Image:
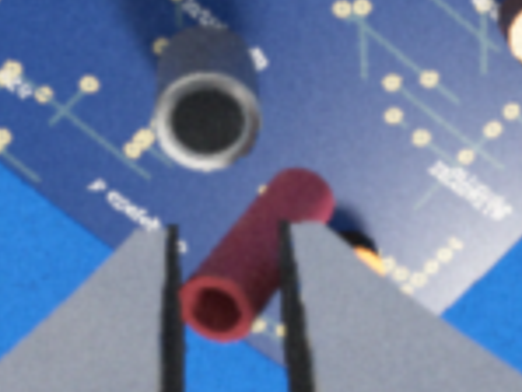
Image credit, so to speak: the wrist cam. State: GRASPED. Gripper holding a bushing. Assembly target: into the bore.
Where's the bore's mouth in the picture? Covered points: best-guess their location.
[207, 124]
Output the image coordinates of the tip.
[300, 197]
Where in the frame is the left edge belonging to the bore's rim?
[170, 127]
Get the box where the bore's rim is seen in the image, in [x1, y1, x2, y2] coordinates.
[170, 91, 245, 157]
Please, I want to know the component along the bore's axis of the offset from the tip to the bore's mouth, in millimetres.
1.5 mm
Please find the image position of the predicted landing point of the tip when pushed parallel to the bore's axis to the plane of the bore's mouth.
[299, 191]
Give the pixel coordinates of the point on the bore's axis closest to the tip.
[207, 130]
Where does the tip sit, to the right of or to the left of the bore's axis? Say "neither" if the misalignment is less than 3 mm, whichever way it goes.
Right
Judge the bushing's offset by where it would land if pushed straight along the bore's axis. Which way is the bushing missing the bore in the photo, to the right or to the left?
It's missing it to the right.
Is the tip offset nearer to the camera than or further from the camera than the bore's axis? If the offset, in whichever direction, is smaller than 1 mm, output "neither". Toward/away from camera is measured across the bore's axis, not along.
Further
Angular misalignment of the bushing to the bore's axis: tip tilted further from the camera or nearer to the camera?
Further
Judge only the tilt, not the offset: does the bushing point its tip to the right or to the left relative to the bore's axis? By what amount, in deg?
Right, 22°
